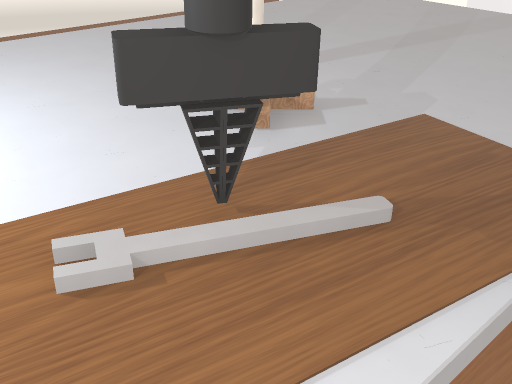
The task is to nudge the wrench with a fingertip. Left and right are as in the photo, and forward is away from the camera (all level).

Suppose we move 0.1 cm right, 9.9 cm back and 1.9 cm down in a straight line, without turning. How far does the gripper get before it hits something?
About 3.7 cm
